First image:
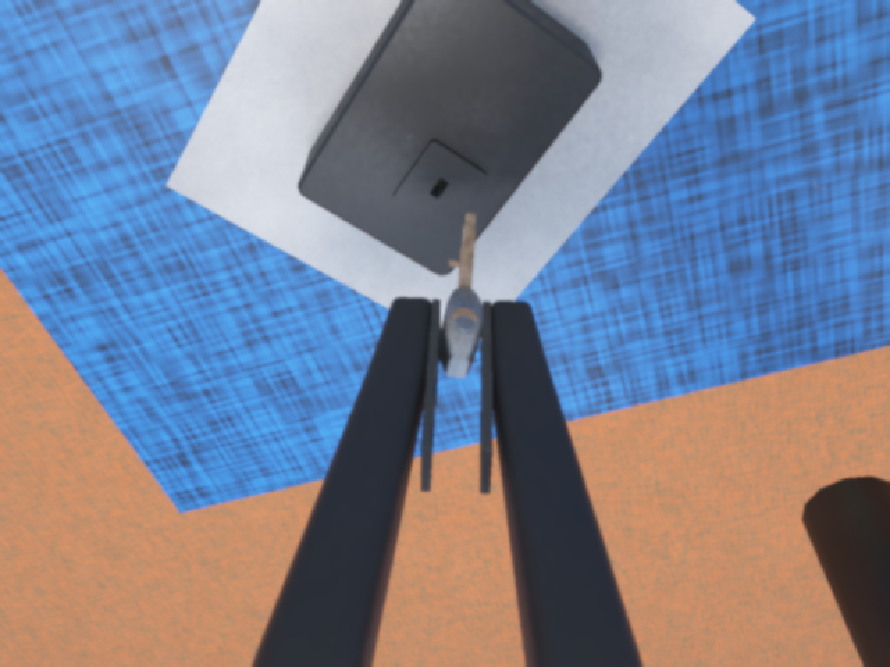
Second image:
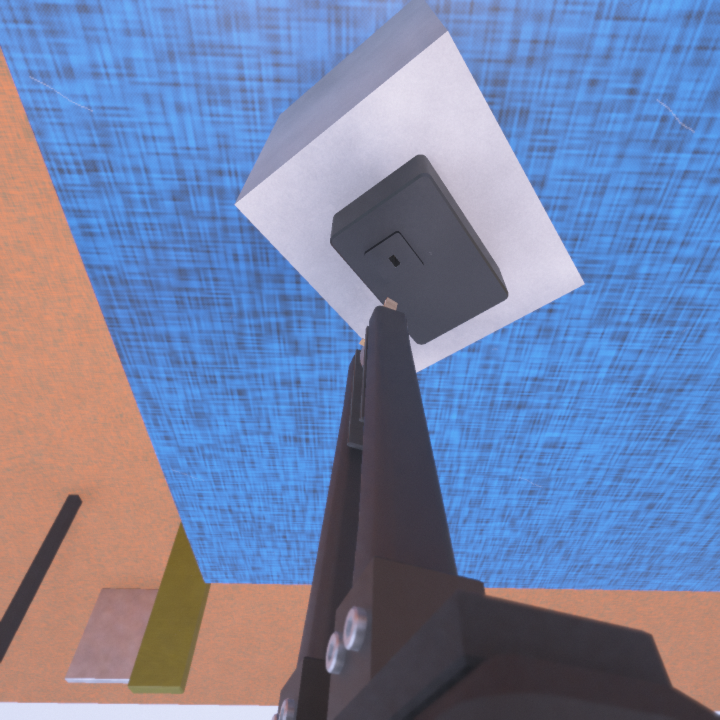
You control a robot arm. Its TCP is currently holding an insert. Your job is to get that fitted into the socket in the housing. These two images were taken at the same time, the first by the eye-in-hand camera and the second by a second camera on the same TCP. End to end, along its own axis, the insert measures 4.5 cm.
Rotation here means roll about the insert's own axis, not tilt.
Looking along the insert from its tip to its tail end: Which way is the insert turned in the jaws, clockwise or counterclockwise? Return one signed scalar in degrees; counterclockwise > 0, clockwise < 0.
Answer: 8
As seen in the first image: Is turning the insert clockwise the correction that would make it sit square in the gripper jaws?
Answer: No
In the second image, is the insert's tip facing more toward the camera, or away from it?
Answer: Away
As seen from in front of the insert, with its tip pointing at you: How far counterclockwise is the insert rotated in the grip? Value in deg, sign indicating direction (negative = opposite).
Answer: 8
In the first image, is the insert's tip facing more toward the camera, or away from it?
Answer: Away
